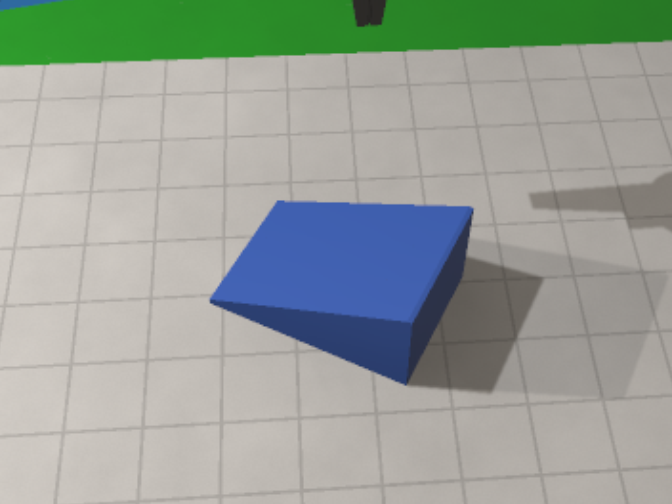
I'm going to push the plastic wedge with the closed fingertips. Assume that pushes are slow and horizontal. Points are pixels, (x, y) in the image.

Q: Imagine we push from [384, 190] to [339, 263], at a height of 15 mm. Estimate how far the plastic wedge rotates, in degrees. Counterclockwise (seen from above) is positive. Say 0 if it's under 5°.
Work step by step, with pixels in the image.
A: In the image, it goes mostly down.
The center of mass is at [366, 279].
The push's line passes left of the center of mass.
Pushing down, left of the center of mass, turns it counterclockwise.
Answer: 27
